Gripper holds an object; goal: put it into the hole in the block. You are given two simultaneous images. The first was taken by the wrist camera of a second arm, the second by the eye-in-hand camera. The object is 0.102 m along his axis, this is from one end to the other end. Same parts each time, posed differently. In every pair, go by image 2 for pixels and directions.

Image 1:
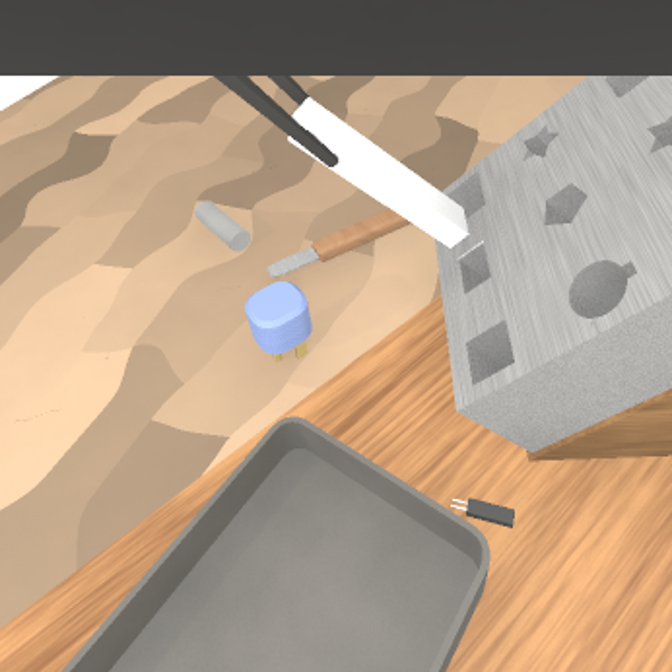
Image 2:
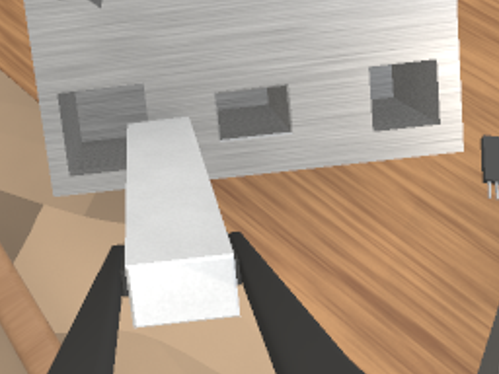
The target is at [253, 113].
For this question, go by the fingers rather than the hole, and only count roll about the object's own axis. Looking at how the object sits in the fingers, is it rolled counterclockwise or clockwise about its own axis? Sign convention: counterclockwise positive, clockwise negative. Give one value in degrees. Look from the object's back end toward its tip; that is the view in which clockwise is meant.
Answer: 0

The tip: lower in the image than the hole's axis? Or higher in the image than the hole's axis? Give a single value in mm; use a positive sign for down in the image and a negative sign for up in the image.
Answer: 8.5

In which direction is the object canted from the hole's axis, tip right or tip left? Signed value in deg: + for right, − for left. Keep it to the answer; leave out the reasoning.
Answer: -2

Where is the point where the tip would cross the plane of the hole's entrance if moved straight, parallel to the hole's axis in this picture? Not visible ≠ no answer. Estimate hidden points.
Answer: [160, 137]

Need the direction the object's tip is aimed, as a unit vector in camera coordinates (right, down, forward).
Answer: [0.01, -0.20, 0.98]

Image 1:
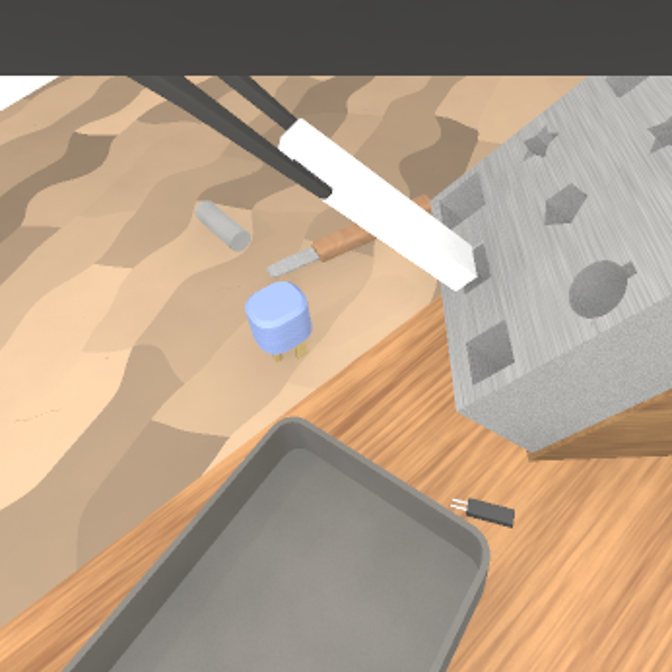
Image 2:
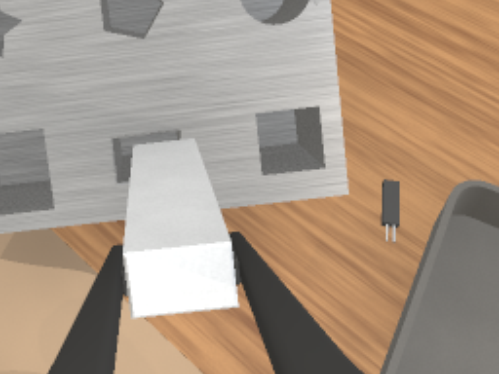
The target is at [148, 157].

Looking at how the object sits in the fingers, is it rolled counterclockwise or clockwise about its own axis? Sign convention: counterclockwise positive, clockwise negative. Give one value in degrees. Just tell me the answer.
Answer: 0

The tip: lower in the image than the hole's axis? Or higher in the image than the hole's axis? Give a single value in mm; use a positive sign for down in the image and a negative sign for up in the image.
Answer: -0.9

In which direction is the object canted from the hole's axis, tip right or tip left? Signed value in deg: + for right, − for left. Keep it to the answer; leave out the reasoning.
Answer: 0

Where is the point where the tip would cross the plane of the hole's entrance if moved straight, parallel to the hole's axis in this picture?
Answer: [165, 155]

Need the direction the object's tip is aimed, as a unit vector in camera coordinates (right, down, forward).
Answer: [0.03, -0.11, 0.99]

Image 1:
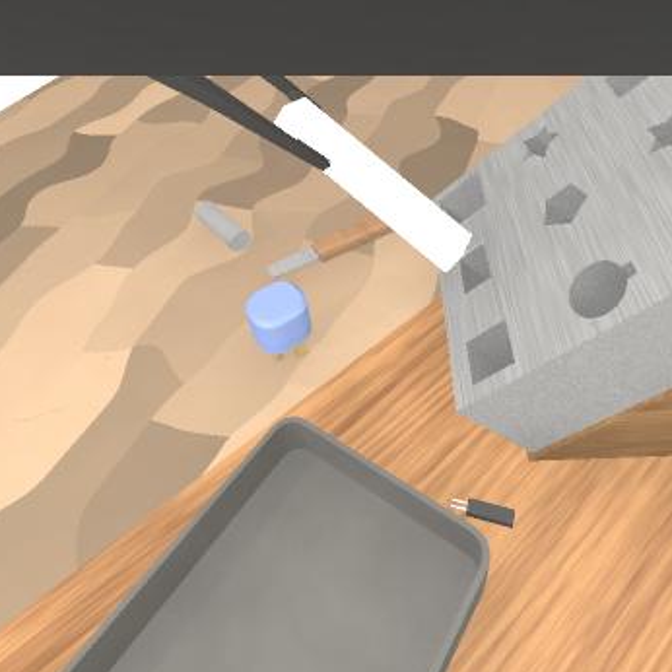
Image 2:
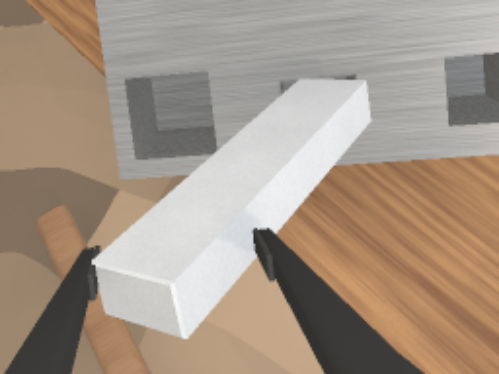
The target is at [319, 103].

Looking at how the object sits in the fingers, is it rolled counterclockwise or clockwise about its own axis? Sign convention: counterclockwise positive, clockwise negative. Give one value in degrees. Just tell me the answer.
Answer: 6

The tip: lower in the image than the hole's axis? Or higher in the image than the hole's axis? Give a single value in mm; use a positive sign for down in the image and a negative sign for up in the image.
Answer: -4.6

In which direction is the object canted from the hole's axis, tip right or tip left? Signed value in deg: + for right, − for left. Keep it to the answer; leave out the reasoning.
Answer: 24

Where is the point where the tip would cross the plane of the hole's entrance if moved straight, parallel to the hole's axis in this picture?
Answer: [332, 89]

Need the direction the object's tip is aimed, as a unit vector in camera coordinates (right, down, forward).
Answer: [0.60, -0.37, 0.71]

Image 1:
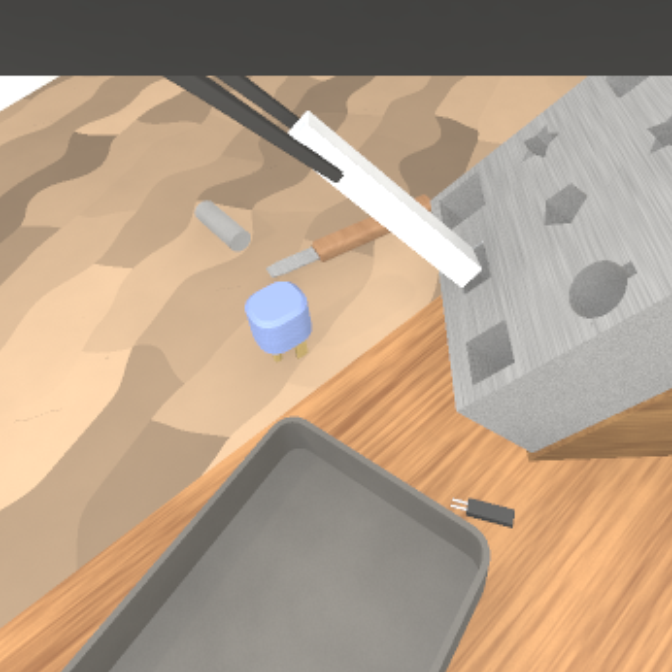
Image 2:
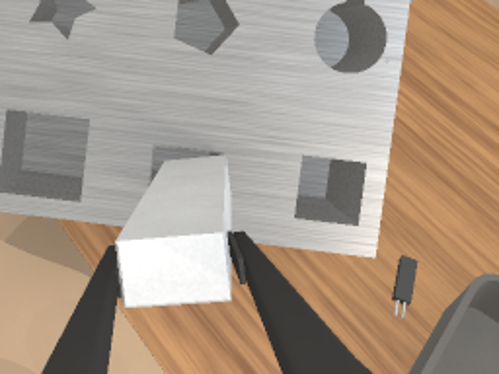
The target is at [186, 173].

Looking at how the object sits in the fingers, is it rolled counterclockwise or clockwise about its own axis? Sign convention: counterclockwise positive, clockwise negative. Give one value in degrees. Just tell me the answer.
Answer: 0

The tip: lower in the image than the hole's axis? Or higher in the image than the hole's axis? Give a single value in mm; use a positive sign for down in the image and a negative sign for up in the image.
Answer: 0.3

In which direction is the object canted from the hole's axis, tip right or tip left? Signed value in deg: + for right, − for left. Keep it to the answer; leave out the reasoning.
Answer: 7

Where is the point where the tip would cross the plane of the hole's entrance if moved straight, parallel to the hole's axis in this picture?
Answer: [196, 174]

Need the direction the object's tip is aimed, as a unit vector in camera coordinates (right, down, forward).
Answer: [0.15, -0.04, 0.99]

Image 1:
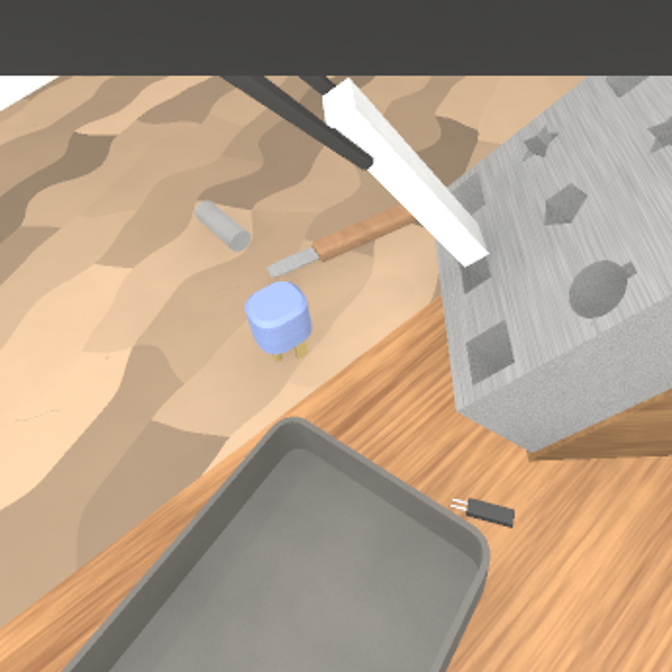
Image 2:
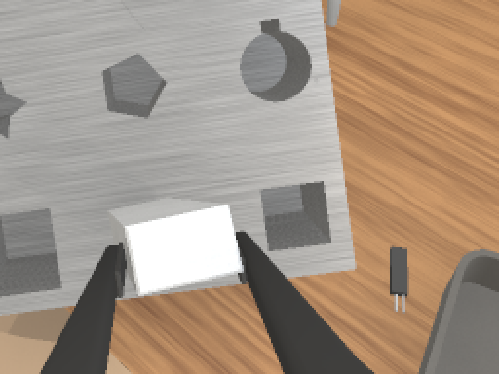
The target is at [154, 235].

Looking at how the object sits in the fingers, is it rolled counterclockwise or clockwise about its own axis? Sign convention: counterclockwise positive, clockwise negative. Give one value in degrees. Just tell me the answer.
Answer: 5

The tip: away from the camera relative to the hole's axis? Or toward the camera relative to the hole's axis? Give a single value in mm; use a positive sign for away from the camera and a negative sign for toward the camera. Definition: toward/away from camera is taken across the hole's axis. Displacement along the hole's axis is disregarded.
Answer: -6.5

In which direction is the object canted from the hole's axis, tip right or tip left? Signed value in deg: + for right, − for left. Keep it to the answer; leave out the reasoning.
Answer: -5

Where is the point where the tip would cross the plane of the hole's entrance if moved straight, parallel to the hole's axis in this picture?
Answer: [141, 216]

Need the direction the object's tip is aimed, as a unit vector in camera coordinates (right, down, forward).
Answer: [-0.06, 0.16, 0.99]

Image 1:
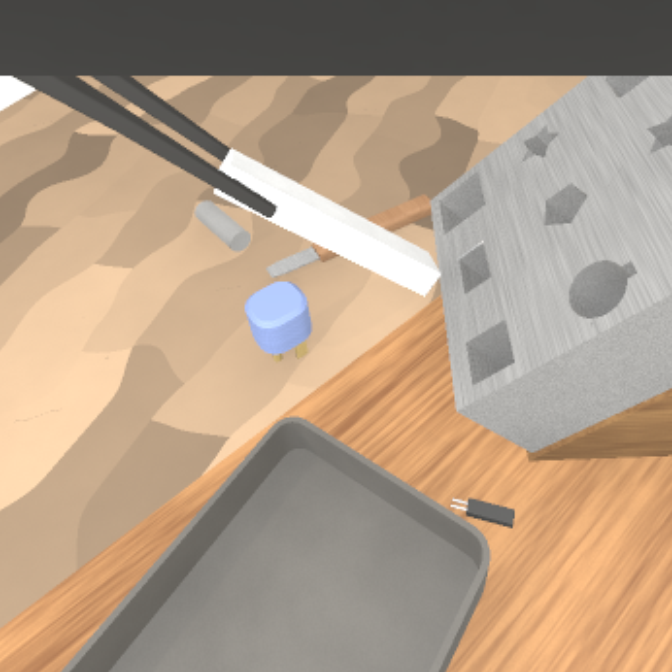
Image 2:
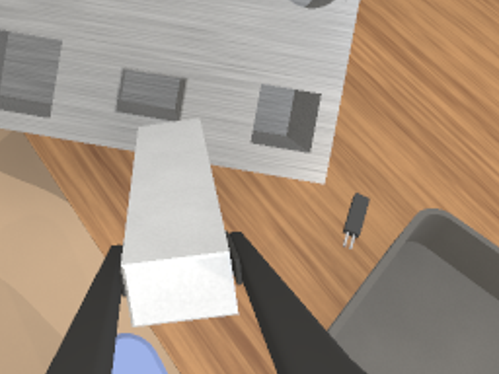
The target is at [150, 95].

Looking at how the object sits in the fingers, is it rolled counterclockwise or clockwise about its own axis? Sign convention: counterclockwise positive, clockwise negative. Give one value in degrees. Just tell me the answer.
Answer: 2

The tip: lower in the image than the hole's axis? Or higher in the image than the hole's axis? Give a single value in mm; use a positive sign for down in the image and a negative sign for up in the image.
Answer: 13.1

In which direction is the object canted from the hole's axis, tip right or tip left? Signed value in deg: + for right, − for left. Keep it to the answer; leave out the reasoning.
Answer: 1

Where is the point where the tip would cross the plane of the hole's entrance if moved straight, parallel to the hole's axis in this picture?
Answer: [170, 132]

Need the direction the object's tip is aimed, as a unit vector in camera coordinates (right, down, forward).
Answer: [0.05, -0.19, 0.98]
